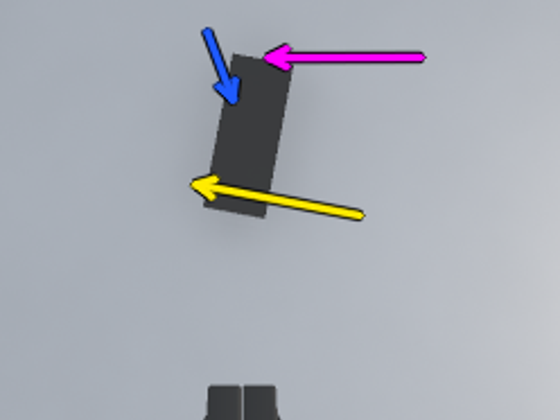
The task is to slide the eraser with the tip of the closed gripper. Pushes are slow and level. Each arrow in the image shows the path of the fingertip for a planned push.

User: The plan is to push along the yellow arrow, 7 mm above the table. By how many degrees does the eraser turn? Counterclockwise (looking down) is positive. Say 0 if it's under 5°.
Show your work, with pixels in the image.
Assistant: The push goes from [360, 215] to [195, 184].
In the image, it goes mostly left.
The center of mass is at [248, 136].
The push's line passes below the center of mass.
Pushing left, below the center of mass, turns it clockwise.
Answer: -47
